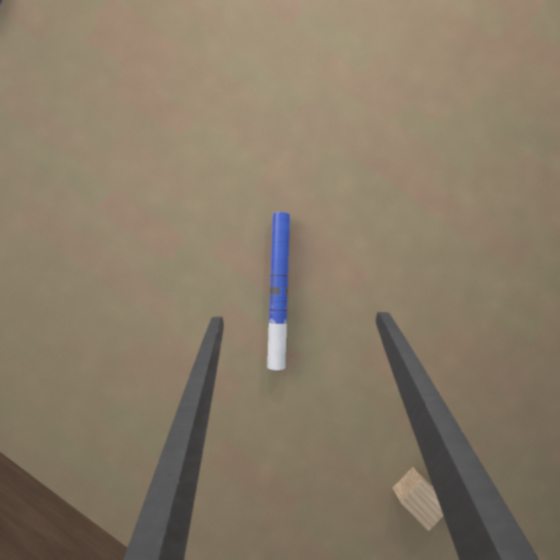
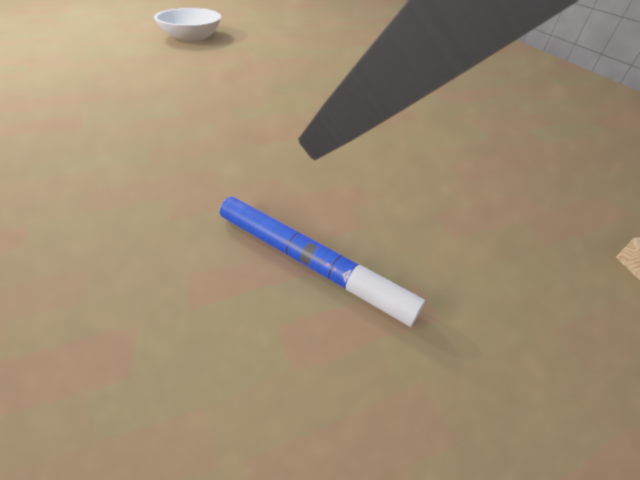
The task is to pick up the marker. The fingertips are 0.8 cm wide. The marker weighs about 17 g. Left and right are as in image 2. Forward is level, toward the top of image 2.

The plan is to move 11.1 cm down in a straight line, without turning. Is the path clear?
No
